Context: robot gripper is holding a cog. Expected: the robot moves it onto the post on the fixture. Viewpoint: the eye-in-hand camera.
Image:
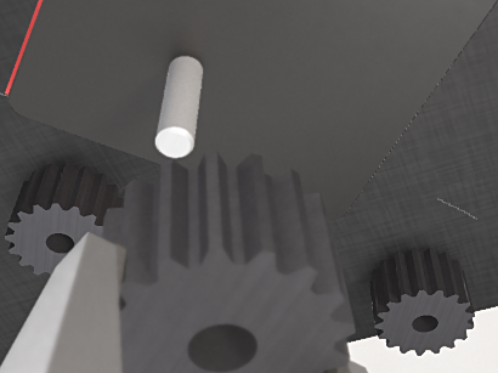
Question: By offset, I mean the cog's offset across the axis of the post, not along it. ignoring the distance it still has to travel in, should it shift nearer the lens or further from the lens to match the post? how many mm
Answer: further from the lens, 17.1 mm
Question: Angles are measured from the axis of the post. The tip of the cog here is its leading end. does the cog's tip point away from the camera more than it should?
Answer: yes
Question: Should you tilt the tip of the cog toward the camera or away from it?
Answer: toward
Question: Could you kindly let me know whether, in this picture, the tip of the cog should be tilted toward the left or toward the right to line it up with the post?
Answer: The tip should be tilted toward the right.
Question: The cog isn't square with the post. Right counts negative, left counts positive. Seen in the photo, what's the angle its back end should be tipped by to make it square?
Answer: 5°
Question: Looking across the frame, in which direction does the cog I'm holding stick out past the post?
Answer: To the right.
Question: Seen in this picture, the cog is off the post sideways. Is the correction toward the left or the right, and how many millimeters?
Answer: Toward the left, 11.0 mm
